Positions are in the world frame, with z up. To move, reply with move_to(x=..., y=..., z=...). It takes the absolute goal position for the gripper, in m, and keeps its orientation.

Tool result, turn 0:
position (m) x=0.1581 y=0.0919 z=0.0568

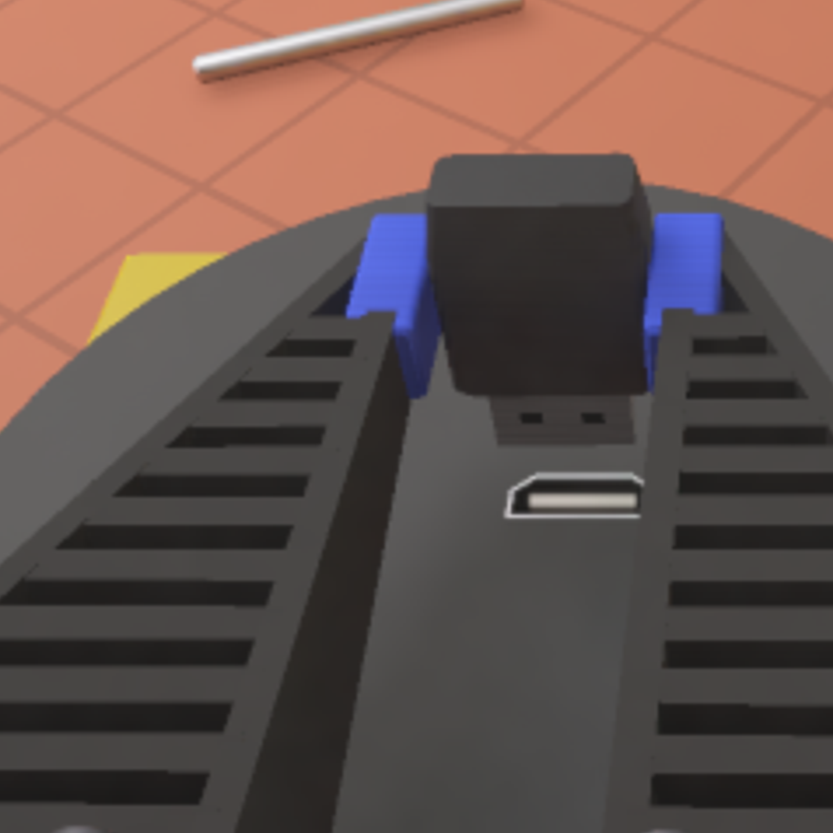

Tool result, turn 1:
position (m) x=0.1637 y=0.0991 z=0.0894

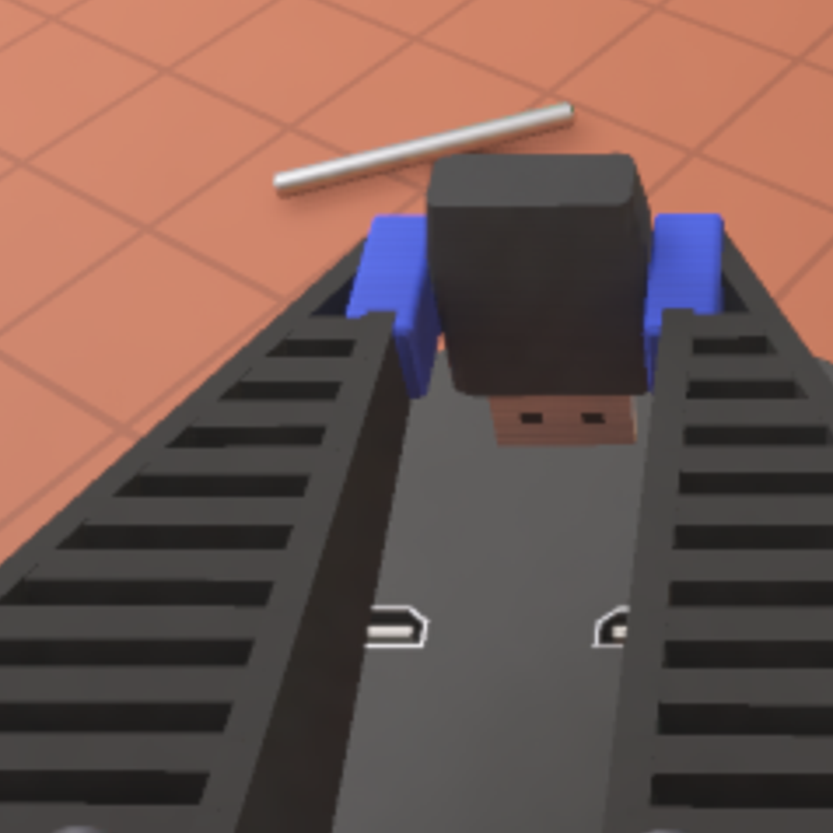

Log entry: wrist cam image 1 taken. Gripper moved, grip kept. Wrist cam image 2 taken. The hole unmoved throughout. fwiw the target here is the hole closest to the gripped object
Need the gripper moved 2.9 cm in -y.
move_to(x=0.1637, y=0.0701, z=0.0894)
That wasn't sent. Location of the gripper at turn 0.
x=0.1581 y=0.0919 z=0.0568
